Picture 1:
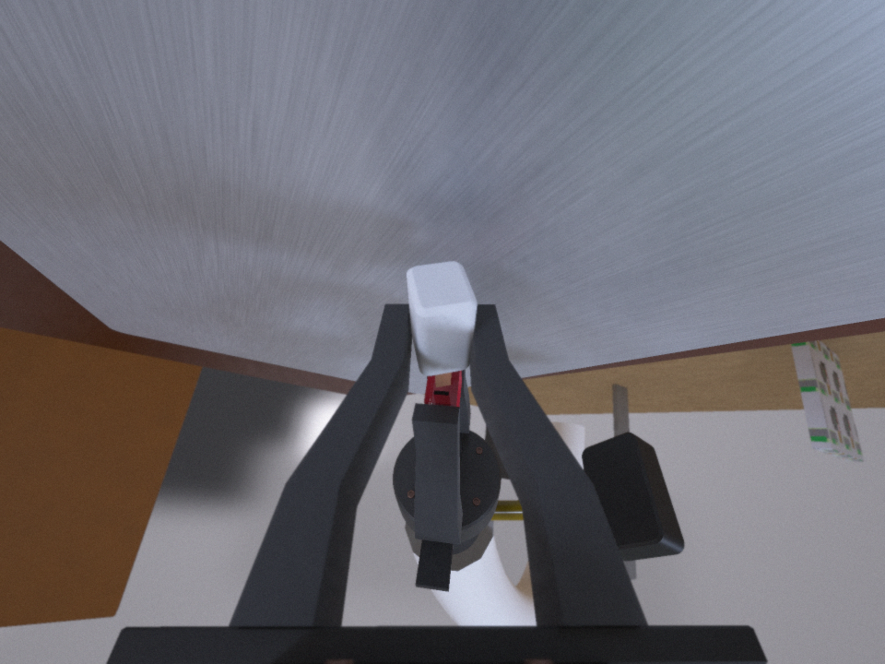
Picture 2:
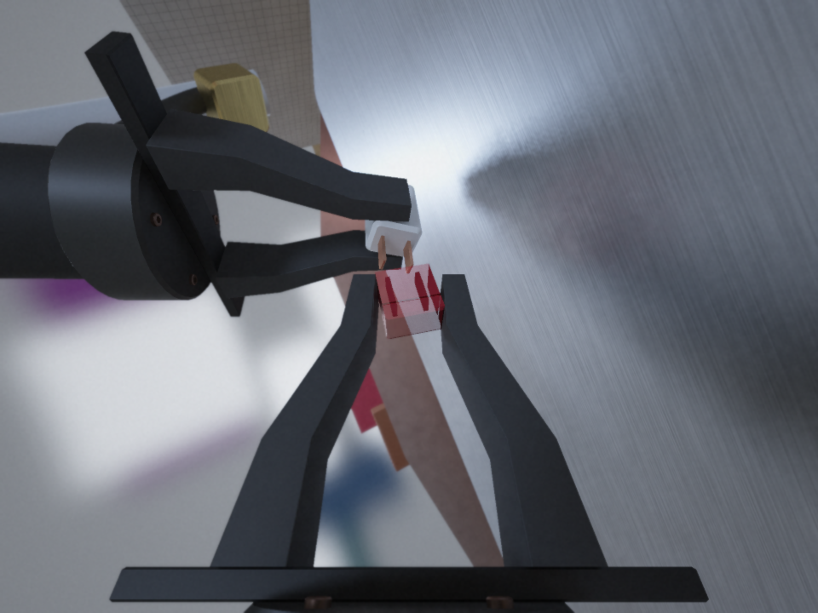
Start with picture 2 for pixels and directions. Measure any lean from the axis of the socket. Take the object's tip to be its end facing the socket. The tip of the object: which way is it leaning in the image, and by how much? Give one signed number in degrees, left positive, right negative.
8°
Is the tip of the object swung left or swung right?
It's swung left.
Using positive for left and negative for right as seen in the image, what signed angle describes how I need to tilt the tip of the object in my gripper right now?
-8°
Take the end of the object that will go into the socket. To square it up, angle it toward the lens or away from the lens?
Toward the lens
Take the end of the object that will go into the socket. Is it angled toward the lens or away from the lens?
Away from the lens
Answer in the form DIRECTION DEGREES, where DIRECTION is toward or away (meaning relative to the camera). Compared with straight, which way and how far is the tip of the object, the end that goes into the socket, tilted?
away 2
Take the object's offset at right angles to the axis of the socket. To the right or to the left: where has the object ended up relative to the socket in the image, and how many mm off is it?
To the left, 0.9 mm
